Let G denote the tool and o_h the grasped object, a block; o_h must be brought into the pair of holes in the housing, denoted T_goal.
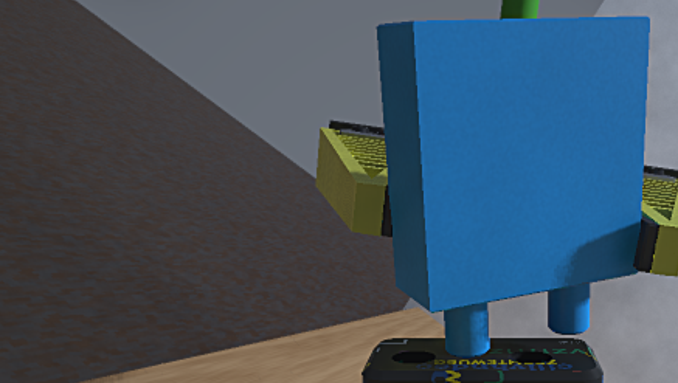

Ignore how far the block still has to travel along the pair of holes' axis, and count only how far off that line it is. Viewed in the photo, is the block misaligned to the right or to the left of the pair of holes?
Right
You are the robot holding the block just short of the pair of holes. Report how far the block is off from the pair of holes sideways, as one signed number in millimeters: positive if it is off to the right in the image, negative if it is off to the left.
+9 mm
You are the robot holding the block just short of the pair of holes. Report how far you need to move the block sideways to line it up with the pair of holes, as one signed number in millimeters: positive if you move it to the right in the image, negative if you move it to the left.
-9 mm
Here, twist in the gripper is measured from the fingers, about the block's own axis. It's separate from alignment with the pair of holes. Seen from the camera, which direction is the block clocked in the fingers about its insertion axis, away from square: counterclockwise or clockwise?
counterclockwise
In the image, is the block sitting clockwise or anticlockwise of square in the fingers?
anticlockwise
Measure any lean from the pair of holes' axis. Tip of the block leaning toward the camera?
No
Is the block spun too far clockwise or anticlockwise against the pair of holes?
anticlockwise
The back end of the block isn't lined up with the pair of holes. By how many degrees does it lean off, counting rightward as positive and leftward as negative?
-2°
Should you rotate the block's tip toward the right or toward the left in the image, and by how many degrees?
Toward the left, 2°
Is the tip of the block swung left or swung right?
It's swung right.
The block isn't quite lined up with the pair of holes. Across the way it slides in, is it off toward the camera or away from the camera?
away
